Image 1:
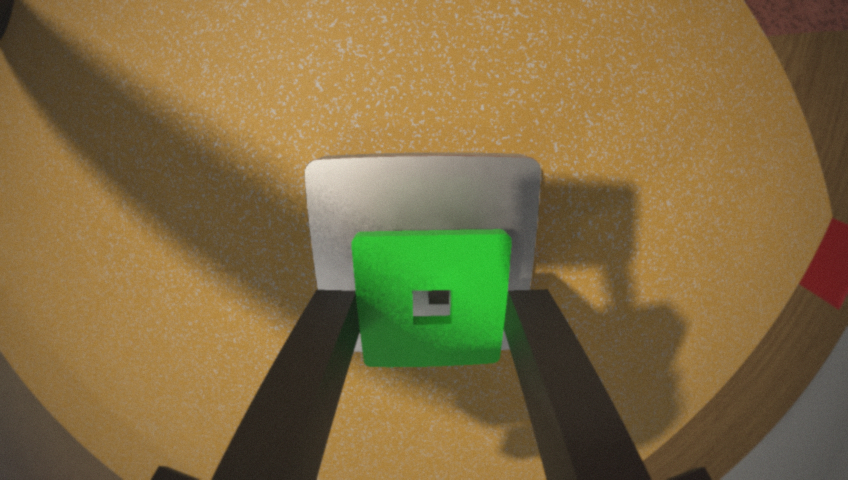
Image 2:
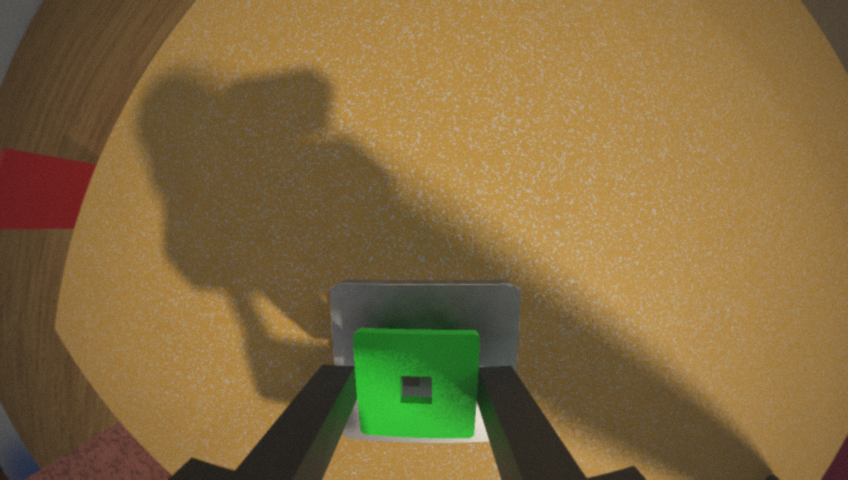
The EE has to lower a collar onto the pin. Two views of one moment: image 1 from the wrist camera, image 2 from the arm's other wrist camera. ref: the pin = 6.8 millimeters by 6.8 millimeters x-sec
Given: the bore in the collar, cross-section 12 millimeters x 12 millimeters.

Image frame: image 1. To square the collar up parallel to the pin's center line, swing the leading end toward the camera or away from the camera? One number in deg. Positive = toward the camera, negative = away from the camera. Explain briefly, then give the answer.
Leading end at [431, 299]
10 mm back along its center line: [433, 315]
If it were straight, that would be at [432, 316]
The difference has a component of 0.8 px toward the camera
At about 2.87 px/mm, that's 0.8 / 2.87 = 0.3 mm
Its tail end leans asin(0.3 / 10) = 2° that way, so its leading end points away from the camera
So: 2
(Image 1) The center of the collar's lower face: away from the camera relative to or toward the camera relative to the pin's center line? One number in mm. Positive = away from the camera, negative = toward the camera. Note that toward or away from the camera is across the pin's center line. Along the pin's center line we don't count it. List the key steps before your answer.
Image 1: leading end at [431, 299], pin at [438, 295]
Image 2: leading end at [417, 383], pin at [411, 378]
Let g be the gap along the axis, d the offset away from image 1's camera, and s the offset to the right in image 1
s ≈ -2.4 mm
In image 1 it looks 1.1 mm out along the axis: 0.48 g + 0.88 d + 0.02 s = 1.1
In image 2 it looks 1.6 mm out along the axis: 0.43 g - 0.88 d + 0.18 s = 1.6
Solving: g = 3.5 mm, d = -0.6 mm
So: -0.6
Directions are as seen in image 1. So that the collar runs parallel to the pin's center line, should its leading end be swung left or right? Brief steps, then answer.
Leading end at [431, 299]
10 mm back along its center line: [433, 315]
If it were straight, that would be at [432, 316]
The difference has a component of 0.9 px right
At about 3.42 px/mm, that's 0.9 / 3.42 = 0.3 mm
Its tail end leans asin(0.3 / 10) = 2° that way, so its leading end points left
So: right
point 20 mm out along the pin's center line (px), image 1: [441, 329]
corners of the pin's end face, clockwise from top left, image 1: [428, 286], [449, 286], [448, 304], [428, 304]
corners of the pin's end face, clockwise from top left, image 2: [402, 371], [419, 371], [420, 386], [403, 386]
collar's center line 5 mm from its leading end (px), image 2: [416, 389]
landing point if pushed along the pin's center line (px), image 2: [417, 380]
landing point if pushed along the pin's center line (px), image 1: [431, 294]
